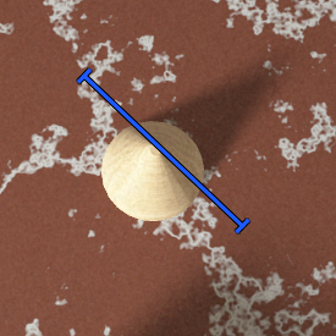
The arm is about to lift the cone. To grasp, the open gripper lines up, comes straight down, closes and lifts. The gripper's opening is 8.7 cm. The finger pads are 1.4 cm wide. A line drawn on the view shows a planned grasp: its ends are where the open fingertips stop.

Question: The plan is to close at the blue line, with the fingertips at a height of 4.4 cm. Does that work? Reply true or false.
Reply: false
